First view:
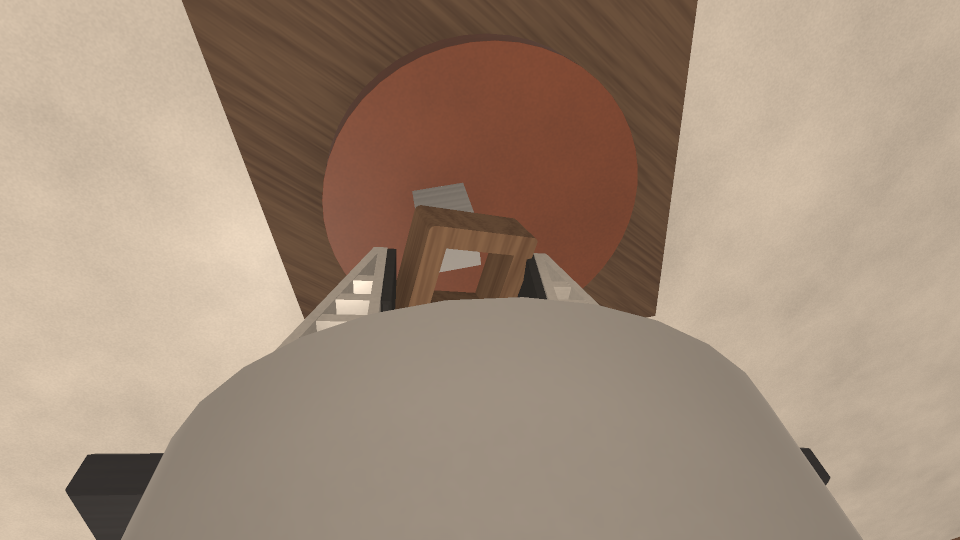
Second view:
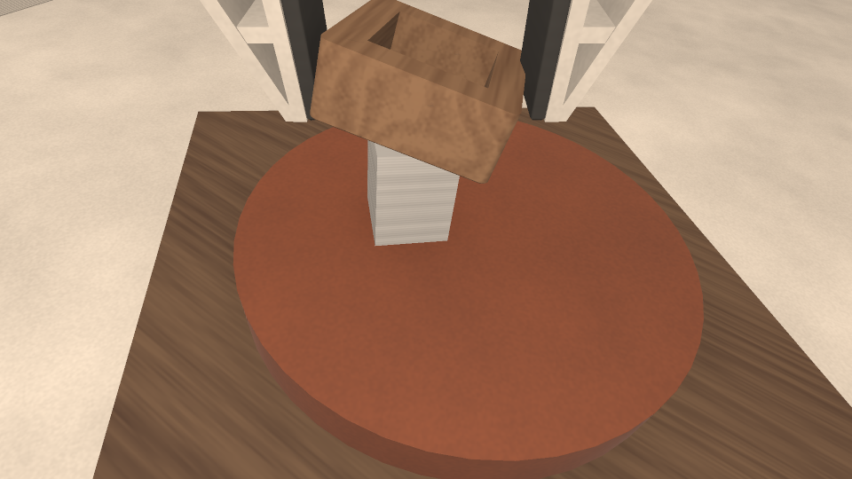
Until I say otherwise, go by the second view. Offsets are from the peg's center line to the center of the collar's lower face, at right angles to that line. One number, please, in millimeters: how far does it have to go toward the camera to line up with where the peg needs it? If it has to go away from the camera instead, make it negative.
-1.7 mm
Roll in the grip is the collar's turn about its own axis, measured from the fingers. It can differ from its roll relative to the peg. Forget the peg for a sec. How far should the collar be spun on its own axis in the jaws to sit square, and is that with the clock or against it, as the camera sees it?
12.5 degrees against the clock
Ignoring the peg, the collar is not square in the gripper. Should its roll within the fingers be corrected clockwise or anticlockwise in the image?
Anticlockwise
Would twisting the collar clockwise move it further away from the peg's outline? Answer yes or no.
Yes
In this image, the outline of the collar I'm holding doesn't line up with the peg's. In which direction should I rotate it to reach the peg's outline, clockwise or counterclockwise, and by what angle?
Counterclockwise, 24.1°.
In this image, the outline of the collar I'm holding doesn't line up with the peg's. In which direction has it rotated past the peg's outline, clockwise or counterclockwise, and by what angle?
Clockwise, 24.1°.
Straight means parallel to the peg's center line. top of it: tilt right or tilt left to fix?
left
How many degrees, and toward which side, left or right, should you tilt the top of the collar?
11.3 degrees, left
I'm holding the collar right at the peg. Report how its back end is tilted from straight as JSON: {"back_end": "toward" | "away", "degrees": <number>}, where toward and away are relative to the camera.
{"back_end": "away", "degrees": 3.4}
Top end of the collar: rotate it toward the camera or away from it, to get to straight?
Toward
